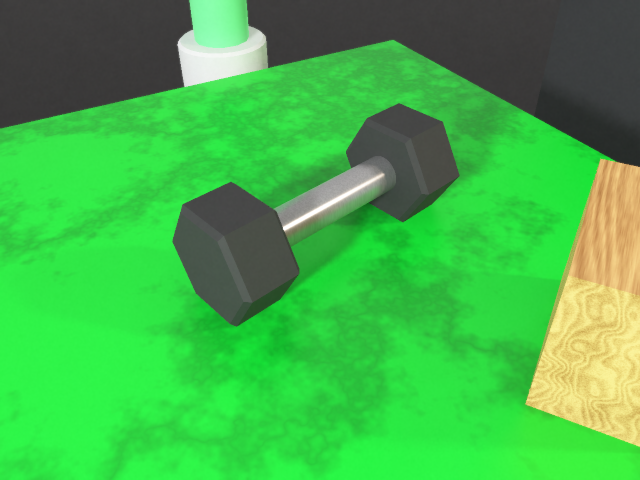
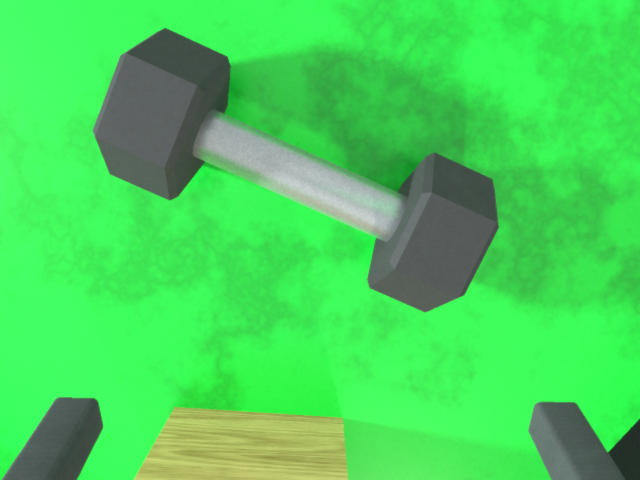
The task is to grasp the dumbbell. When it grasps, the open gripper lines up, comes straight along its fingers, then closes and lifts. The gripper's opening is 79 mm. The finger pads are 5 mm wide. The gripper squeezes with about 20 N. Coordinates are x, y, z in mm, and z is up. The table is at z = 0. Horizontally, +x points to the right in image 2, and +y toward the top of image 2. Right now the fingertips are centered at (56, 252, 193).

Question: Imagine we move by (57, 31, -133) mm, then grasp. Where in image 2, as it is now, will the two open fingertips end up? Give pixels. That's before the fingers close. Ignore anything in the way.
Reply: (360, 191) and (546, 193)

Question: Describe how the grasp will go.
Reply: It slips out of the fingers as they lift.

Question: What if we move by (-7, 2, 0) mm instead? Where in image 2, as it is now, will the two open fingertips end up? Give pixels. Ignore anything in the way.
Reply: (63, 400) and (493, 404)

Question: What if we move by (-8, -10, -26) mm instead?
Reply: (114, 398) and (448, 401)
